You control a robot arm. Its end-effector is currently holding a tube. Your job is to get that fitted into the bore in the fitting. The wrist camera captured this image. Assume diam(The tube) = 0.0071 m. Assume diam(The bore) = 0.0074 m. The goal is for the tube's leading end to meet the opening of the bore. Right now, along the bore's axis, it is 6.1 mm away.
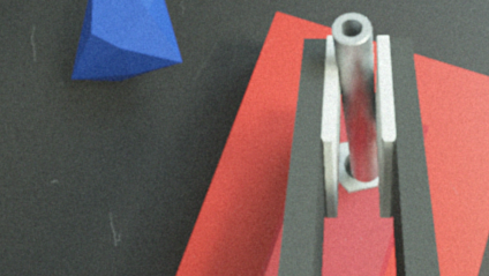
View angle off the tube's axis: 25 deg
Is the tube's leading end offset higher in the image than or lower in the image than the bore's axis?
Lower
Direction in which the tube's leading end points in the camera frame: [0.07, 0.57, 0.82]
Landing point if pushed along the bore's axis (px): (365, 172)
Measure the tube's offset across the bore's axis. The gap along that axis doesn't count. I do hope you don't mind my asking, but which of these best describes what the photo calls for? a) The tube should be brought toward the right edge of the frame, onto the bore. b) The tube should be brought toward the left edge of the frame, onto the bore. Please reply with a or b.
b
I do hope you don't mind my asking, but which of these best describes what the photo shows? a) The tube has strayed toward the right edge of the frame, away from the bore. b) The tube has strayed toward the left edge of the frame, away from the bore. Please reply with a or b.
a
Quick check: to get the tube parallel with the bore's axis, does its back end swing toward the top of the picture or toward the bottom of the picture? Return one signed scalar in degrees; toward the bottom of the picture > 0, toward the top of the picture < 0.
19
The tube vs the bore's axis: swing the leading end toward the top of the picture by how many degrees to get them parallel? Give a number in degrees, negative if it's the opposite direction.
19
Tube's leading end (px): (365, 169)
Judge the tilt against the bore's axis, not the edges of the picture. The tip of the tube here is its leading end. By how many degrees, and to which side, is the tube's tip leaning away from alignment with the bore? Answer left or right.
3 degrees, right
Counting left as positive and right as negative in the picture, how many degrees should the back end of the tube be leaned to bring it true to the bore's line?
-3°
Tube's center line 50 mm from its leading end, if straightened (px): (368, 135)
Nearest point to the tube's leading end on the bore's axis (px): (358, 161)
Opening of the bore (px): (358, 164)
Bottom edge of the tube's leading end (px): (365, 182)
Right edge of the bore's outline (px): (372, 164)
